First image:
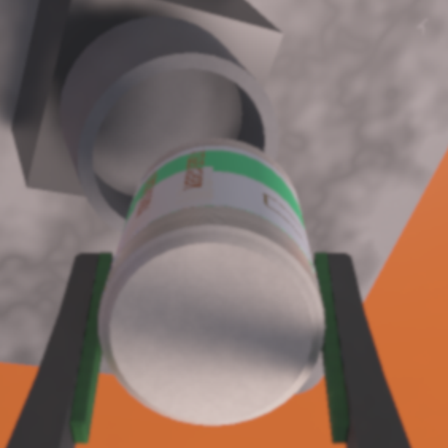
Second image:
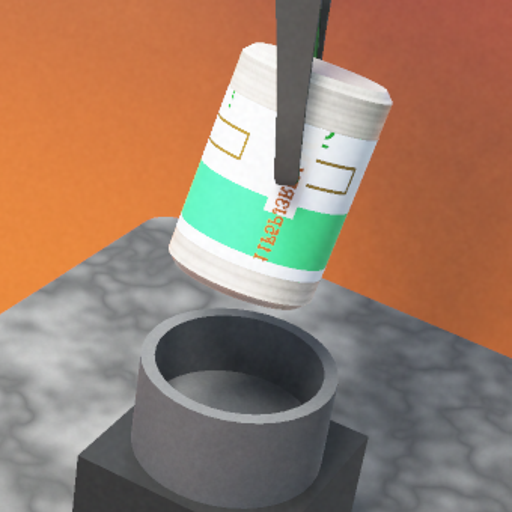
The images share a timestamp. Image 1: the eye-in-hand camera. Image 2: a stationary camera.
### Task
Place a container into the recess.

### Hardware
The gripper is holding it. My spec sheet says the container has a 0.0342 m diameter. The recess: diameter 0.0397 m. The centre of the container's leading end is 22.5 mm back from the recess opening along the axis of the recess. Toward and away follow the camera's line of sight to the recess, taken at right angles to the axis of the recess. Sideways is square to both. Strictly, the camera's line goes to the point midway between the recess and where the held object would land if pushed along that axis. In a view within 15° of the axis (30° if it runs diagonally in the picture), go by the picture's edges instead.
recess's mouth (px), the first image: x=181, y=155
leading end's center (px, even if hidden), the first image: x=215, y=217
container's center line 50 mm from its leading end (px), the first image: x=211, y=333
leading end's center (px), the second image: x=236, y=280
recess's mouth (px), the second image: x=239, y=362
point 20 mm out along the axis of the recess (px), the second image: x=251, y=291
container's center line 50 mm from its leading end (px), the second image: x=319, y=71
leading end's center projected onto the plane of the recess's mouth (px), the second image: x=224, y=362
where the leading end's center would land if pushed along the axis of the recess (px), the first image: x=186, y=168
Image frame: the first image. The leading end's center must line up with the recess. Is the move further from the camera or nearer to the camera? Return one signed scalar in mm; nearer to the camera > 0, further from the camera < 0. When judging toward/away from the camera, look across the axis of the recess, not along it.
3.5
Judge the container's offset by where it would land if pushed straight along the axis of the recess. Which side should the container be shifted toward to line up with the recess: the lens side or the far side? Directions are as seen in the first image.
the lens side
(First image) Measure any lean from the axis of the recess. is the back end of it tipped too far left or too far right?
left
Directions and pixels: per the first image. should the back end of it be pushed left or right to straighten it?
right
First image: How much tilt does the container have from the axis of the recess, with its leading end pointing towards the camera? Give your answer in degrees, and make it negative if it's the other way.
-18
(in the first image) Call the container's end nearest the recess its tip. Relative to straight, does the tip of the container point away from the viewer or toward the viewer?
away
